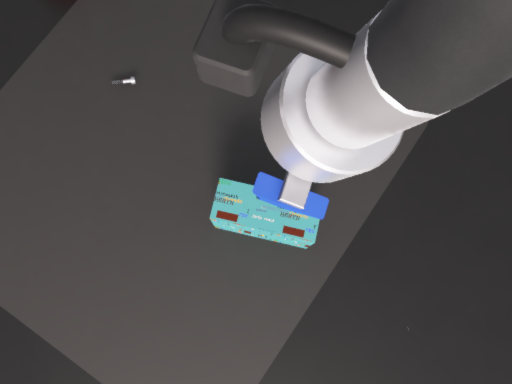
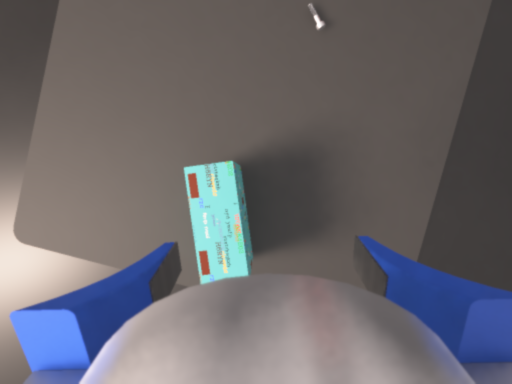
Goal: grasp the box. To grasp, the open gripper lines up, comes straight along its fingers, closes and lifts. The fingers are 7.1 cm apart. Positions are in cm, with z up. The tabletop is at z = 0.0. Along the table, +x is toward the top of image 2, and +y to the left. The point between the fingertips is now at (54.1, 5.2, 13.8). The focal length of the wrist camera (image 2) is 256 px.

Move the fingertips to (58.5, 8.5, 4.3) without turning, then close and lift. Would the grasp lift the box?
Yes

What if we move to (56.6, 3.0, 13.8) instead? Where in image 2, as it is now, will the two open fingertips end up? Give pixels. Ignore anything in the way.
(234, 193) and (412, 186)

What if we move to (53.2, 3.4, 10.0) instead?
(234, 251) and (362, 247)

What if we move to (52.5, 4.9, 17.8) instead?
(143, 360) and (421, 355)

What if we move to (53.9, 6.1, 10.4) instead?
(184, 239) and (314, 235)
